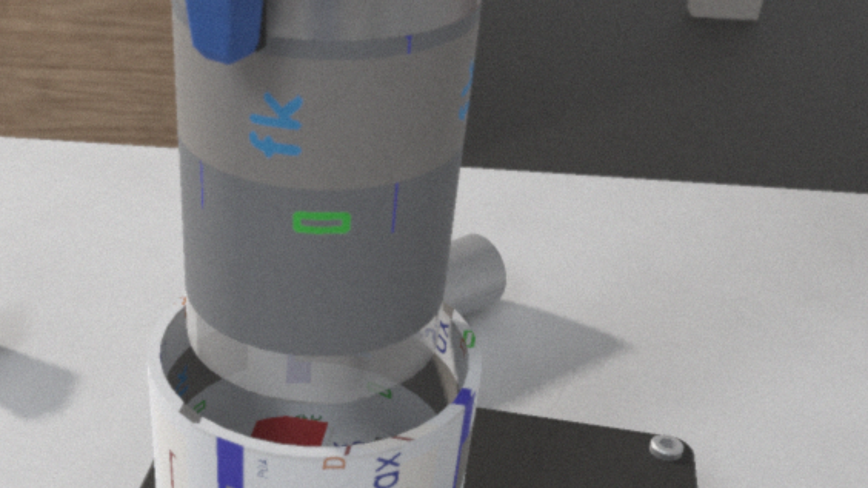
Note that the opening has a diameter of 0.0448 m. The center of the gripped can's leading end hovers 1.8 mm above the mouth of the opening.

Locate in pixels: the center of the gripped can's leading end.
(312, 336)

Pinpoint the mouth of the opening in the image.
(313, 347)

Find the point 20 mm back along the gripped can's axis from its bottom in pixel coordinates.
(317, 212)

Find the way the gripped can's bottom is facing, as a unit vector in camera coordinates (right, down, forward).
[-0.01, 0.78, 0.62]

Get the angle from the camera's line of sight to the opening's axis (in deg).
54.9

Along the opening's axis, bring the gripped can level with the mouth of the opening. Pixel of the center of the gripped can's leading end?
(311, 346)

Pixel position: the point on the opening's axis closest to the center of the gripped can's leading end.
(314, 337)

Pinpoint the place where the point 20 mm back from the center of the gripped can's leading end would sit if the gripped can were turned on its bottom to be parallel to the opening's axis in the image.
(317, 212)

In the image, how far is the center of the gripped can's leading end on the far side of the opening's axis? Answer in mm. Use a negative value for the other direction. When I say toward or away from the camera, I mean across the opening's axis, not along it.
0.2

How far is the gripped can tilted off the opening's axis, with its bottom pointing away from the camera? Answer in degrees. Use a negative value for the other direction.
0.0

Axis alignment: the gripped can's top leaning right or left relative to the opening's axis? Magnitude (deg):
0.0 degrees
